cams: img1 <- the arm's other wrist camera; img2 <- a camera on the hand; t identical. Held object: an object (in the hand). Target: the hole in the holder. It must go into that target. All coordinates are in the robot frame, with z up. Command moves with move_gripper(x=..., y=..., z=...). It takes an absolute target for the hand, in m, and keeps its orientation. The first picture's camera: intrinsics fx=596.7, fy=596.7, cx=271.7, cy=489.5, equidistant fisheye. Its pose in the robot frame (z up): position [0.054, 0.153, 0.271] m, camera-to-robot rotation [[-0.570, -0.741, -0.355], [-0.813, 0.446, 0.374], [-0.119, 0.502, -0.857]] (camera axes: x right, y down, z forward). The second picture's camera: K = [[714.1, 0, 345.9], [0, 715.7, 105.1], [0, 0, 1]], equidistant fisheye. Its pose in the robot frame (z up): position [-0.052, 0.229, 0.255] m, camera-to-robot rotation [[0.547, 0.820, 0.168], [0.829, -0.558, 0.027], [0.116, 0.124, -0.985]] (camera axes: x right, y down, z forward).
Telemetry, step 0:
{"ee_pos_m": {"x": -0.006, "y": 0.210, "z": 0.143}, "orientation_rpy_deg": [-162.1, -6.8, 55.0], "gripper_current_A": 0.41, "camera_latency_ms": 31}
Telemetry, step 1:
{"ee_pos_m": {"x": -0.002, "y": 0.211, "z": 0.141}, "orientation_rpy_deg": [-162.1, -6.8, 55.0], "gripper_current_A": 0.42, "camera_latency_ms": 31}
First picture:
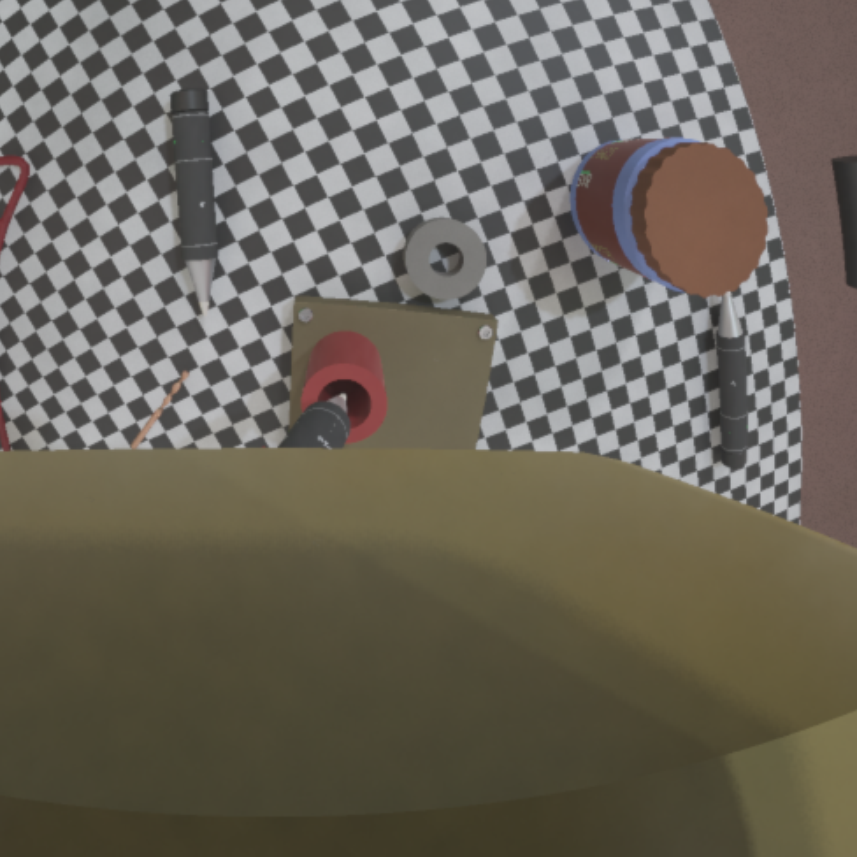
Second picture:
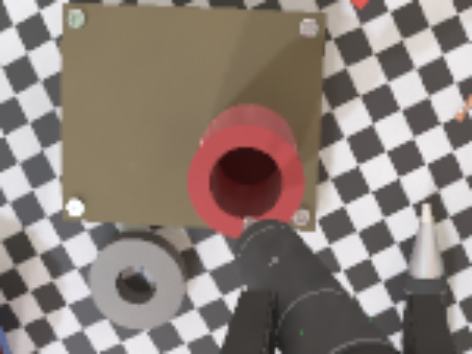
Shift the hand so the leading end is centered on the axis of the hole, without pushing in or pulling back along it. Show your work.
Now at {"x": -0.002, "y": 0.211, "z": 0.141}
Move by {"x": -0.007, "y": 0.004, "z": 0.000}
x: -0.002 - 0.007 = -0.009
y: 0.211 + 0.004 = 0.215
z: 0.141 + 0.000 = 0.141
Answer: move_gripper(x=-0.009, y=0.215, z=0.141)

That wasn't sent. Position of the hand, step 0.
{"x": -0.006, "y": 0.210, "z": 0.143}

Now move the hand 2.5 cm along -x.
move_gripper(x=-0.027, y=0.211, z=0.141)
